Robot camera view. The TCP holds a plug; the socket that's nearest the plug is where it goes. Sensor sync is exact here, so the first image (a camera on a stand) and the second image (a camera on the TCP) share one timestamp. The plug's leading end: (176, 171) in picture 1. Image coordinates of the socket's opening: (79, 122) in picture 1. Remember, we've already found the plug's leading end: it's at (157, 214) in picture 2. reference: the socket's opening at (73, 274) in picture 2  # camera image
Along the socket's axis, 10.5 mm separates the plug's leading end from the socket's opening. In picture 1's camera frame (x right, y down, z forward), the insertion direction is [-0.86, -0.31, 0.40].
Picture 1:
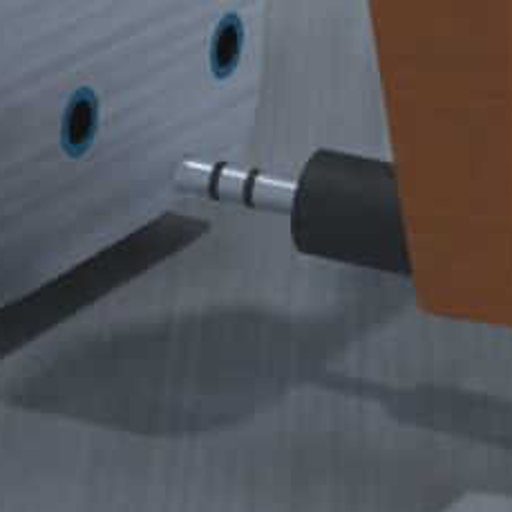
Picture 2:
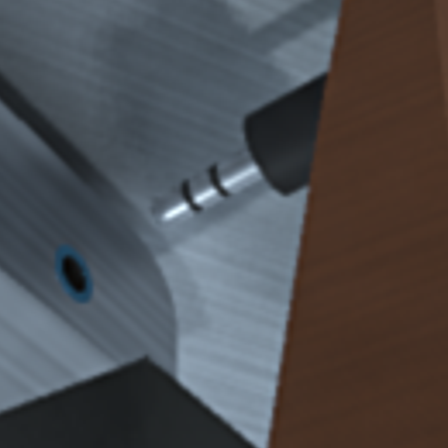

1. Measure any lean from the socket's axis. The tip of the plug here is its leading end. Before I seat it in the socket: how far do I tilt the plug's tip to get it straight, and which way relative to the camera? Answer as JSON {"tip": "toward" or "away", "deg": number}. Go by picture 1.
{"tip": "away", "deg": 2.1}
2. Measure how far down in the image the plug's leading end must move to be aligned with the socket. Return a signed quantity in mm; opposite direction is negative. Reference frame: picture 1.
-2
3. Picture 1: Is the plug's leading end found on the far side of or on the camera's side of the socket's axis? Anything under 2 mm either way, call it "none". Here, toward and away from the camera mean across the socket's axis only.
none
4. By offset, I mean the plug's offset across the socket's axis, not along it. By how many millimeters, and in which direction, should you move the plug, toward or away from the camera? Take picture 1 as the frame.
1 mm toward the camera
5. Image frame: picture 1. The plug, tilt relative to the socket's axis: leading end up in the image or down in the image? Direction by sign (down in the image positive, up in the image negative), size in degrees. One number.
1.2
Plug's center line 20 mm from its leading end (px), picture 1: (374, 214)
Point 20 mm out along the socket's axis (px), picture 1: (268, 167)
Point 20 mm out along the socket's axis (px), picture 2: (236, 193)
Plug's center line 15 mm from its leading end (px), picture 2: (277, 150)
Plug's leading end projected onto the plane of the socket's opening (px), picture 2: (75, 256)
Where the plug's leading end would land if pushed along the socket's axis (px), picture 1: (79, 148)
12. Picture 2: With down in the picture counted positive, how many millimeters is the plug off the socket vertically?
-2 mm
